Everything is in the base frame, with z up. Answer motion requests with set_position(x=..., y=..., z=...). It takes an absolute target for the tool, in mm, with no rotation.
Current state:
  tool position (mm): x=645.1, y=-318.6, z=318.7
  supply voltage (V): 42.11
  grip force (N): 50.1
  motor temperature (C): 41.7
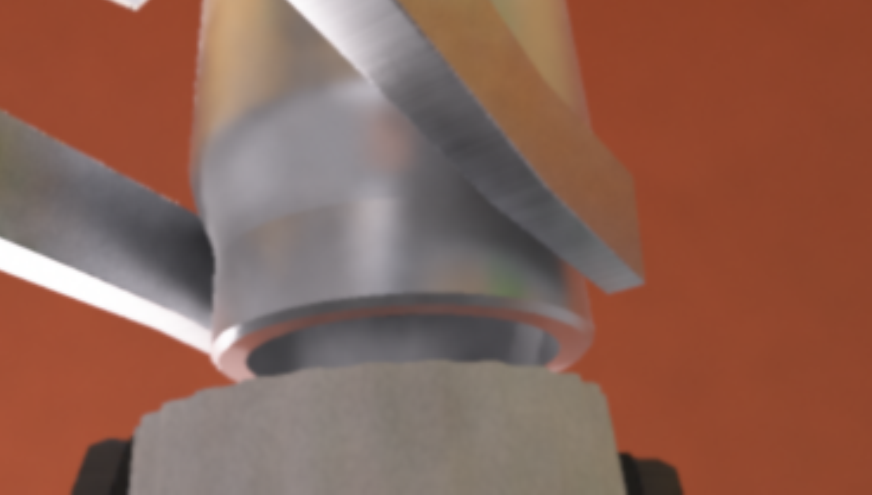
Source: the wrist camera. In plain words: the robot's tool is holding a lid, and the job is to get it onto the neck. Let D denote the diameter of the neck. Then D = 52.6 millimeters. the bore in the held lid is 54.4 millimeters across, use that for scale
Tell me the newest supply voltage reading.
42.11 V

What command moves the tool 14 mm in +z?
set_position(x=645.1, y=-318.6, z=332.7)
